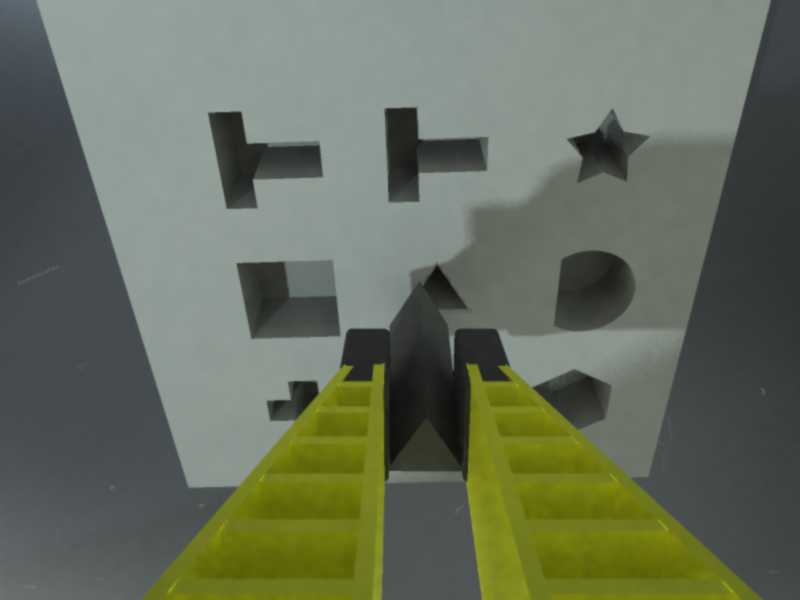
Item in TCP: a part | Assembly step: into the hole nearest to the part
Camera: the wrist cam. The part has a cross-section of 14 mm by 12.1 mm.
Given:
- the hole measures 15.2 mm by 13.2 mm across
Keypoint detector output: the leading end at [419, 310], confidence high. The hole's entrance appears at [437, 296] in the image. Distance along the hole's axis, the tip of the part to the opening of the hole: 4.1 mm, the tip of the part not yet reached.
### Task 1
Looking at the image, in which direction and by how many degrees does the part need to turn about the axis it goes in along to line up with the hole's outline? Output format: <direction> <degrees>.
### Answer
counterclockwise 2

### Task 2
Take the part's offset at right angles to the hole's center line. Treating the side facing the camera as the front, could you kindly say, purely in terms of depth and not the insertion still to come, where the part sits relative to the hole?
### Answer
Behind it

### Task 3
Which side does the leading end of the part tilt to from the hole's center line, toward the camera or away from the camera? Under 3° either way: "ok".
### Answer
Away

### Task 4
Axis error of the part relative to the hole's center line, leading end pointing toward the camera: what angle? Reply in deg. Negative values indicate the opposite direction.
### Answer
-6

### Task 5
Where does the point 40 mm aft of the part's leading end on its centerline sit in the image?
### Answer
[424, 419]

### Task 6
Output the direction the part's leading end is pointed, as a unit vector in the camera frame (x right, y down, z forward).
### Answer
[0.00, -0.49, 0.87]

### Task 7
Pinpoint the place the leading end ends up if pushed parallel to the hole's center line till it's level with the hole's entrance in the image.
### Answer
[418, 300]

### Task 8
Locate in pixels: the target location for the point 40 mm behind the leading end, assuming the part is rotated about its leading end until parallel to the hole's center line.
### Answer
[424, 435]
